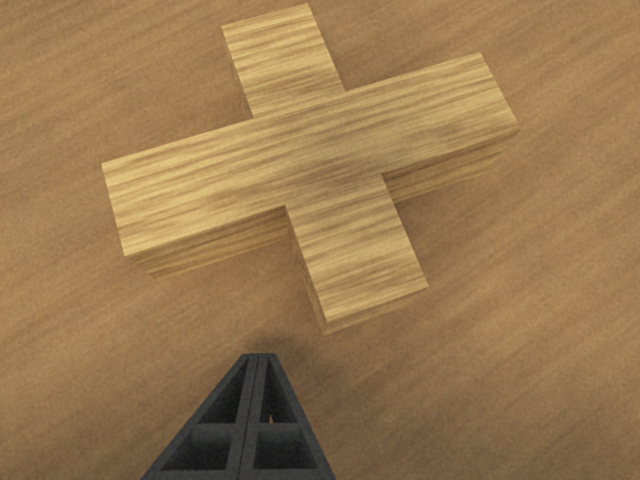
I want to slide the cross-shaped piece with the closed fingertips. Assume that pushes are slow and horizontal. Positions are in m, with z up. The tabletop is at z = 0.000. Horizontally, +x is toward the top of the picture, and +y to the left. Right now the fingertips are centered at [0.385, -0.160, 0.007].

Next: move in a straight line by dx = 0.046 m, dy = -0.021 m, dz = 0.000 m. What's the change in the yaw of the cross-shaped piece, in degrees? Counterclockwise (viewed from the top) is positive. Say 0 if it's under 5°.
27
